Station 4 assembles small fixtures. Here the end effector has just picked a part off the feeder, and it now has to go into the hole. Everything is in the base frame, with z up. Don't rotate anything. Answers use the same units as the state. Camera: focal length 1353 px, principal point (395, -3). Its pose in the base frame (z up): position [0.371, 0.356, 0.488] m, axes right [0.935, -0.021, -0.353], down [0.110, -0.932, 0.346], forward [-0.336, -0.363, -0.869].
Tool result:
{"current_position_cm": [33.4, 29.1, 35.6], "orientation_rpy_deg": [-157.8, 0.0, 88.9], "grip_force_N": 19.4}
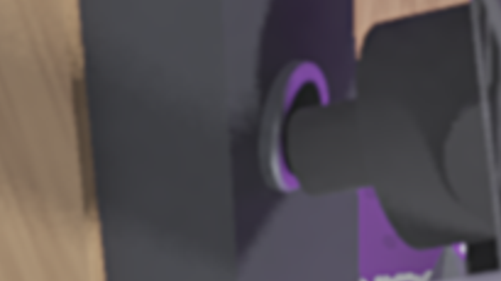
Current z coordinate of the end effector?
35.6

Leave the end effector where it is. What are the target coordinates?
[33.4, 29.1, 35.6]

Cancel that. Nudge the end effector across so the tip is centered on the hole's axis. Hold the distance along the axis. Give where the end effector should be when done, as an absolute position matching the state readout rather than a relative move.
[33.4, 29.2, 35.3]
